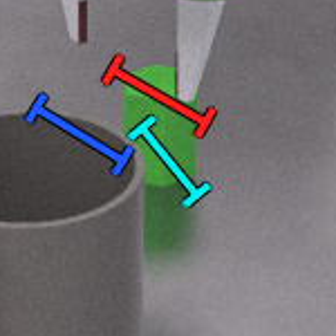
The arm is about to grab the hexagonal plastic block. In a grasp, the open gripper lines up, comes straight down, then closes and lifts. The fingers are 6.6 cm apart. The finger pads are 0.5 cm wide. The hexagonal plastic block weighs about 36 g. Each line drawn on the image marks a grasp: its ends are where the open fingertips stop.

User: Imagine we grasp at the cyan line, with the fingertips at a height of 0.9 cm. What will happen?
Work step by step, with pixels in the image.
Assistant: Open fingertips: (141, 128) and (196, 195)
Way in: clear.
The fingers overlap it by 3.5 cm from their tips.
Width at the pads: 3.3 cm
Once gripped, the pads press on it about 10° from head-on.
Weight: about 36 g
Center of mass: (159, 125), 0.0 cm horizontally from the middle of where it's gripped
The pads can hold that.
Answer: It's held firmly, and lifts cleanly.
